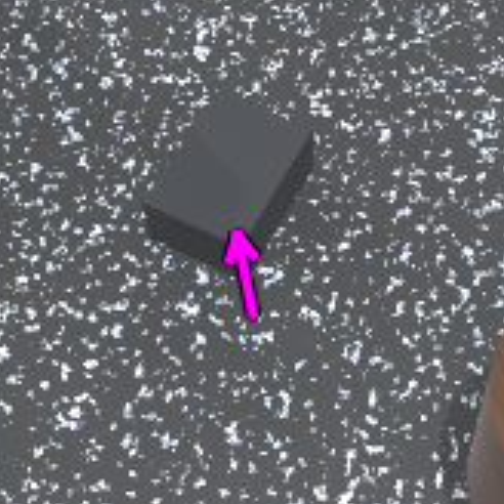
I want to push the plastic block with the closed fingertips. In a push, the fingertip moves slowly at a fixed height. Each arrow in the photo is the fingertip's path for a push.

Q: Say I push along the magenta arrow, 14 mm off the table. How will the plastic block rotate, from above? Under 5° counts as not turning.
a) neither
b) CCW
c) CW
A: a
